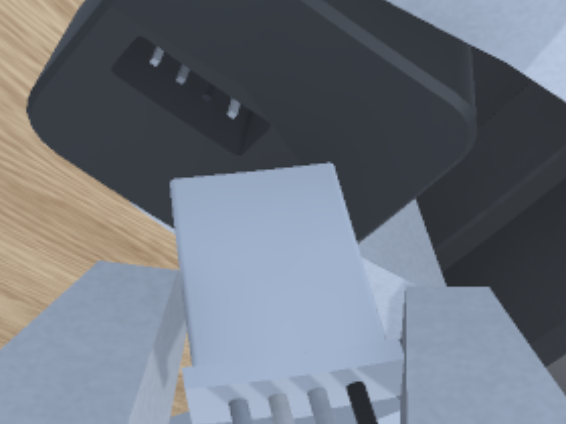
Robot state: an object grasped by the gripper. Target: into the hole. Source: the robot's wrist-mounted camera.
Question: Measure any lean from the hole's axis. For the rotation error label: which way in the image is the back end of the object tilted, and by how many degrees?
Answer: Right, 17°
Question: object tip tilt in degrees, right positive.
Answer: -17
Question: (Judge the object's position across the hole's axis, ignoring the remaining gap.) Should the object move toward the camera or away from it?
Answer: toward
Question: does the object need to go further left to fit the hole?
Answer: yes
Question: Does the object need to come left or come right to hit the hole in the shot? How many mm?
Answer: Left, 8 mm
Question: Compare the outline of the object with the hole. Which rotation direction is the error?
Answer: Counterclockwise
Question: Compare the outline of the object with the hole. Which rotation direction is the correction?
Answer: Clockwise
